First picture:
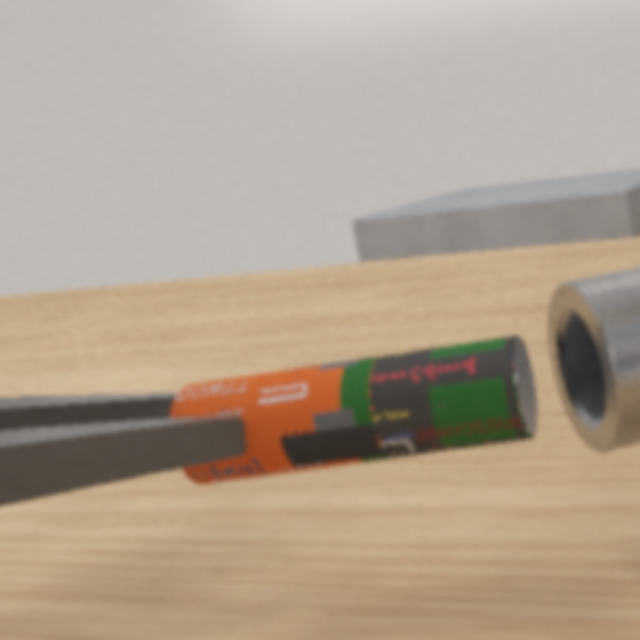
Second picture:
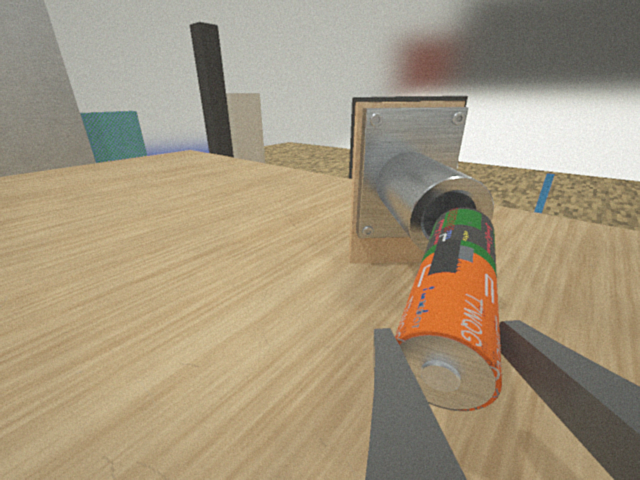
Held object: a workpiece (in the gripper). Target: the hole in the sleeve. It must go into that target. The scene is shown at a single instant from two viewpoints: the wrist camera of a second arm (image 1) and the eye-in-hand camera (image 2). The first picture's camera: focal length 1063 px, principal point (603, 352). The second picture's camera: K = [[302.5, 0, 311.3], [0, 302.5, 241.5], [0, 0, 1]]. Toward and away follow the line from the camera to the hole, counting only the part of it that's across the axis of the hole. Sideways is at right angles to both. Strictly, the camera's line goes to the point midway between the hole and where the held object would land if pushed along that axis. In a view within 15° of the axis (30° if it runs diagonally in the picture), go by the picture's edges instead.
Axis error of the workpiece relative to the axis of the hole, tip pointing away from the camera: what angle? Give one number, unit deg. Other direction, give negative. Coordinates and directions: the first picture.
-29
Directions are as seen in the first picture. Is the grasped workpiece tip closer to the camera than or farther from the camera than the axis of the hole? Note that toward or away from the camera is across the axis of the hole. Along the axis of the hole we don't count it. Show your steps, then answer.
The first picture: tip at (526, 386), hole at (580, 368)
The second picture: tip at (462, 233), hole at (451, 219)
Let g be the gap along the axis, d the offset away from the first picture's camera, and s the offset downward in the first picture
s ≈ 1.0 mm
In the first picture it looks 11.1 mm out along the axis: 0.94 g + 0.34 d = 11.1
In the second picture it looks 1.3 mm across the axis (down is positive): 0.79 d + 0.61 s = 1.3
Solving: g = 11.5 mm, d = 0.9 mm
=> Farther
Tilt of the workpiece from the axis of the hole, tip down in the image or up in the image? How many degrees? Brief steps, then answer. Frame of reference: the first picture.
Tip at (526, 386)
50 mm back along its center line: (288, 421)
If it were straight, that would be at (269, 449)
The difference has a component of 23.5 px up in the image
At about 5.2 px/mm, that's 23.5 / 5.2 = 4.5 mm
Its rear end leans asin(4.5 / 50) = 5° that way, so its tip points down in the image
=> 5 degrees down
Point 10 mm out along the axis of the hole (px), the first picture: (533, 379)
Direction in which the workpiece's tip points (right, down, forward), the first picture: [0.98, -0.14, -0.12]
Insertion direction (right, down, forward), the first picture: [0.91, -0.21, 0.37]
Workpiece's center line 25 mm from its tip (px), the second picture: (457, 264)
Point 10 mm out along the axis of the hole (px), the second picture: (462, 228)
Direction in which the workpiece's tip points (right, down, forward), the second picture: [0.45, -0.43, 0.78]
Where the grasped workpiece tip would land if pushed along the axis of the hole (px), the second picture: (449, 221)
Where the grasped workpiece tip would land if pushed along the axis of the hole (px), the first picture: (579, 374)
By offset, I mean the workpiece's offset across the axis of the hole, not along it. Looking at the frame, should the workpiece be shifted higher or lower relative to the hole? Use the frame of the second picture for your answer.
Higher
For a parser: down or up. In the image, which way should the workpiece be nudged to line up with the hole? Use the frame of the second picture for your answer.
up
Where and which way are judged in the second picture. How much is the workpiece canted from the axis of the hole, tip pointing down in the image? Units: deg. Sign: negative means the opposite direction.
-19
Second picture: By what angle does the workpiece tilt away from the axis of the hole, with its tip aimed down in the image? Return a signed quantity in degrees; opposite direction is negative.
-19
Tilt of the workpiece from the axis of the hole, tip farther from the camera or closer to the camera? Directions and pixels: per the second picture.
Farther
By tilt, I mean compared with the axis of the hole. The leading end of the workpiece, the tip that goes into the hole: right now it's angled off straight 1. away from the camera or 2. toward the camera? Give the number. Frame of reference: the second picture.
1
